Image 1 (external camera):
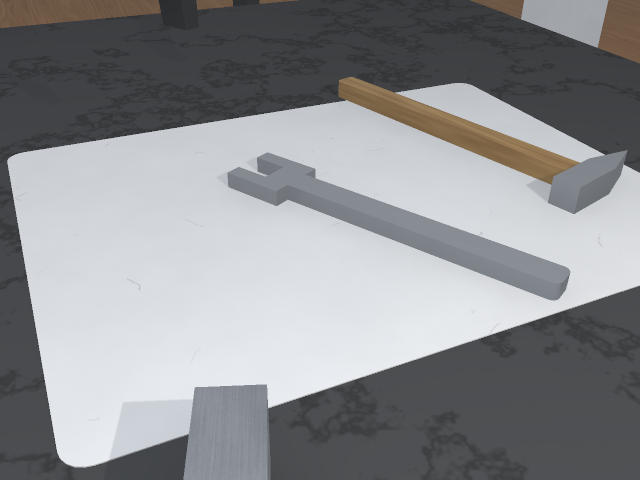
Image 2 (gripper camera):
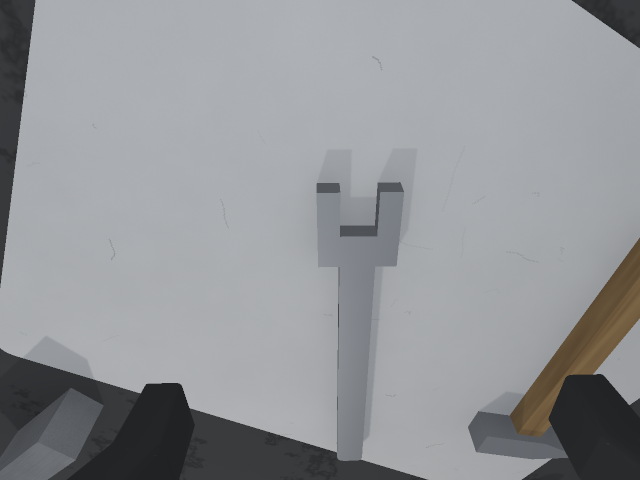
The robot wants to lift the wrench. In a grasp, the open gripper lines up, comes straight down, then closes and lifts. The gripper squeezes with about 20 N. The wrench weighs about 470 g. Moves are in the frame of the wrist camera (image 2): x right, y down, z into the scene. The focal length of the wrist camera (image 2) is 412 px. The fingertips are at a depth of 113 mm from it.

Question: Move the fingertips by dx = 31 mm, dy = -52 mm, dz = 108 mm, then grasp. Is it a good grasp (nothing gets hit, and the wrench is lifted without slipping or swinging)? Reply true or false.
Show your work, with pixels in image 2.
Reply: Open fingertips: (309, 229) and (498, 224)
Their height above the table: 4 mm
Way in: clear.
The fingers overlap it by 7 mm from their tips.
Width at the pads: 45 mm
Once gripped, the pads press on it about 10° from head-on.
Weight: about 470 g
Center of mass: (353, 339), 81 mm horizontally from the middle of where it's gripped
That's more twist than the pads can resist.
Answer: false

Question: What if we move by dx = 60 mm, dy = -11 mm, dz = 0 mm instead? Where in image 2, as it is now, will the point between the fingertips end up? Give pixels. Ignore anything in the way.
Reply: (589, 360)

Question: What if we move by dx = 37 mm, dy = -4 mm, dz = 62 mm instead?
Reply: (439, 335)

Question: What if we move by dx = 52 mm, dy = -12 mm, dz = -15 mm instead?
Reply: (596, 377)

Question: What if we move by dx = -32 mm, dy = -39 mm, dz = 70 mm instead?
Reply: (278, 253)
